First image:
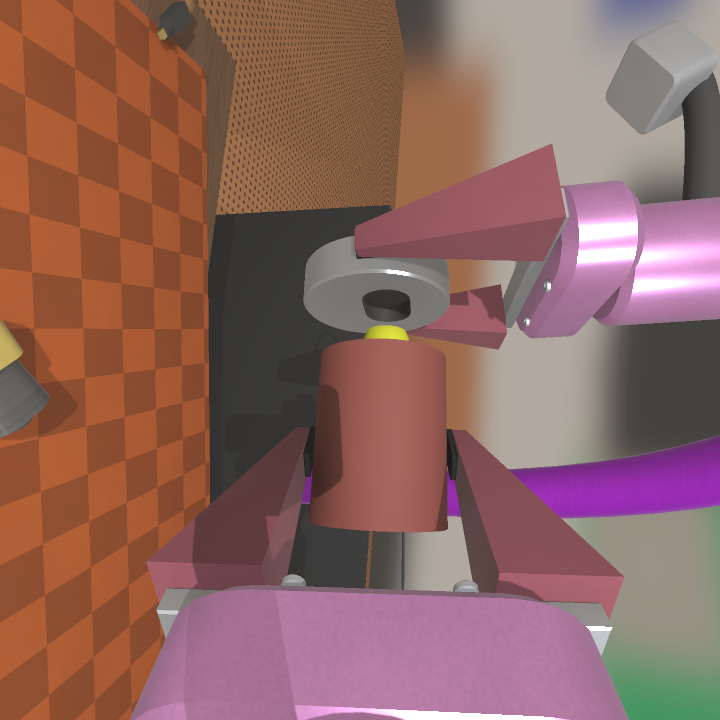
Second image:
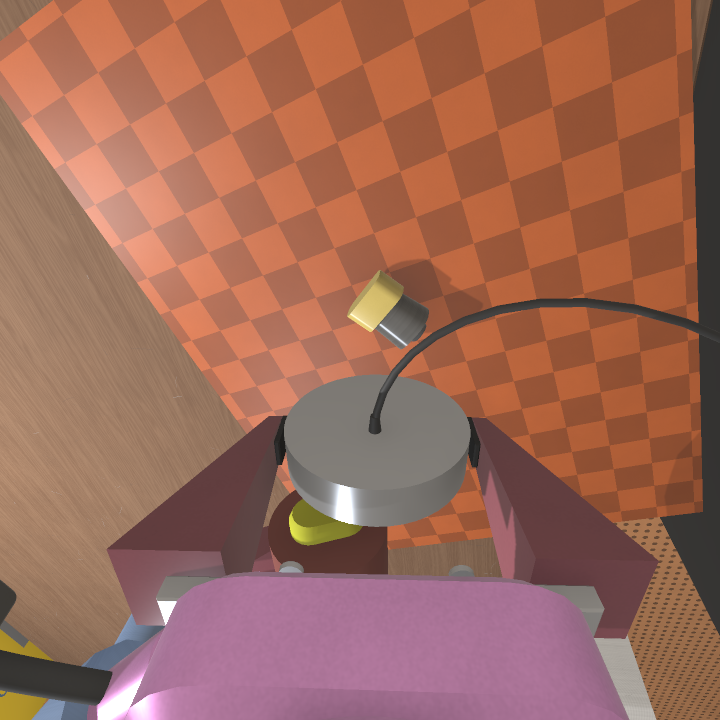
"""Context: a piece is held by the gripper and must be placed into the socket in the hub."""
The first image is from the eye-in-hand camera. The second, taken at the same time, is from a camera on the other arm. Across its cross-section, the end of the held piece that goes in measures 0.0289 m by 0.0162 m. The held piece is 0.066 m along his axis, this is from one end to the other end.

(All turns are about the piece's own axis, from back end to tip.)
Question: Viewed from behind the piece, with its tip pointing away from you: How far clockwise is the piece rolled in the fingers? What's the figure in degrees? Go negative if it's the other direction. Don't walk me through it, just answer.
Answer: +10.8
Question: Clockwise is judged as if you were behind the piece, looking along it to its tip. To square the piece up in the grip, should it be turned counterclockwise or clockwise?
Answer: Counterclockwise
